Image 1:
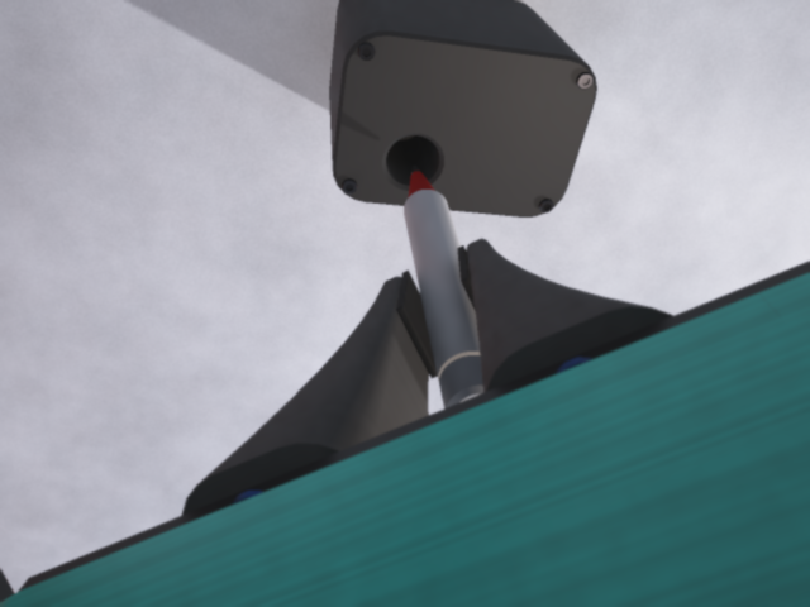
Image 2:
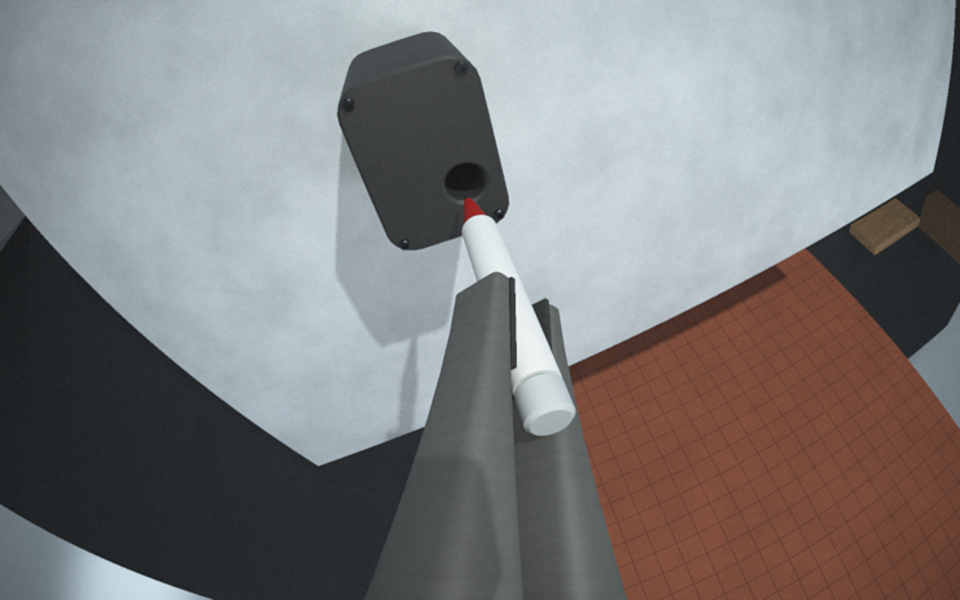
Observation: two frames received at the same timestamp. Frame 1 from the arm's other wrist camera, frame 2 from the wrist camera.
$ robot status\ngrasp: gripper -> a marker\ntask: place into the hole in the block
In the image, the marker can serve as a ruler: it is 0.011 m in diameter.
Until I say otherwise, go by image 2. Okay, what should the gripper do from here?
It's lined up and straight, so push it straight in.
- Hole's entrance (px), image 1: x=413, y=162
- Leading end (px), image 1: x=414, y=167
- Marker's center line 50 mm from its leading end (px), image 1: x=440, y=265
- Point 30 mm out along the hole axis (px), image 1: x=426, y=213
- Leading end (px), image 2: x=465, y=193
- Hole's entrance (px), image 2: x=465, y=183
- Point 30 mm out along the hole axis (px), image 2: x=482, y=226
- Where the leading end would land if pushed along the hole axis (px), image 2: x=462, y=186
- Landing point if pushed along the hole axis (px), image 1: x=412, y=157
